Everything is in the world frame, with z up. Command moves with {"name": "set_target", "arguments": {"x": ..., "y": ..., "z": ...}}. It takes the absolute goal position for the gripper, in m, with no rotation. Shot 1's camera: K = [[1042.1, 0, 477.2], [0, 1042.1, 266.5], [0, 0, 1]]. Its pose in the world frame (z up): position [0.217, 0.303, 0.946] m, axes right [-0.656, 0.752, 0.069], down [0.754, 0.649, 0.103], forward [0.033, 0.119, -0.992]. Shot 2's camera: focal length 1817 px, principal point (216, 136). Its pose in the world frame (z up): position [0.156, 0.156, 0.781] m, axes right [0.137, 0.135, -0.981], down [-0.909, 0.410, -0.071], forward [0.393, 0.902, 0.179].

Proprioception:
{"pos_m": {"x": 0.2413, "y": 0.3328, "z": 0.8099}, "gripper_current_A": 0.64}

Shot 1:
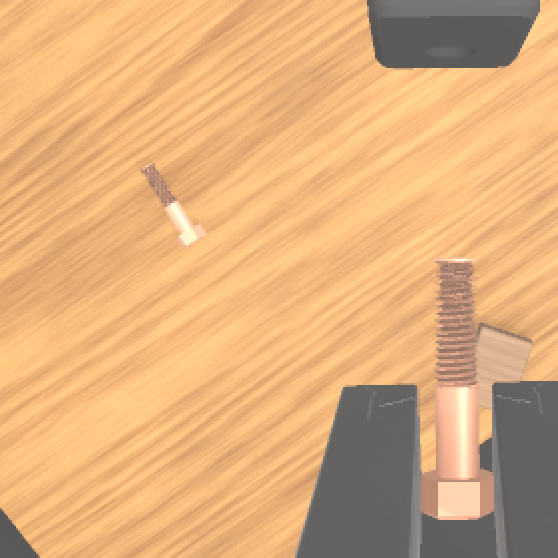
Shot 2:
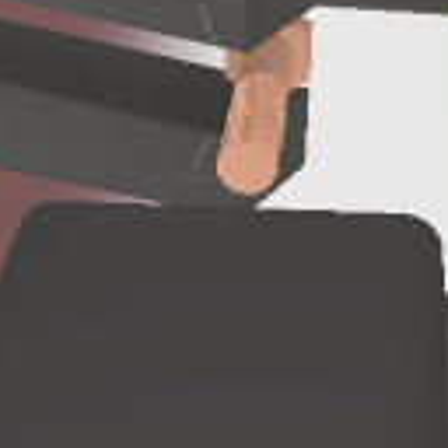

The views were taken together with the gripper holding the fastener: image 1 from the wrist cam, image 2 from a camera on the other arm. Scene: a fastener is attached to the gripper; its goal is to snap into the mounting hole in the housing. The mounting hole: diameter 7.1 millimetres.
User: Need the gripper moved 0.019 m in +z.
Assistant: {"name": "set_target", "arguments": {"x": 0.2413, "y": 0.3328, "z": 0.8289}}
